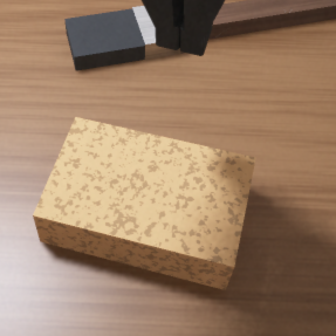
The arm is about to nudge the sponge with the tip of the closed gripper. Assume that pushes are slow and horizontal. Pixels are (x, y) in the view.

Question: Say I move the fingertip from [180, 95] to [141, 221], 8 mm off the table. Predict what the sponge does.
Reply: It slides along with almost no turn.
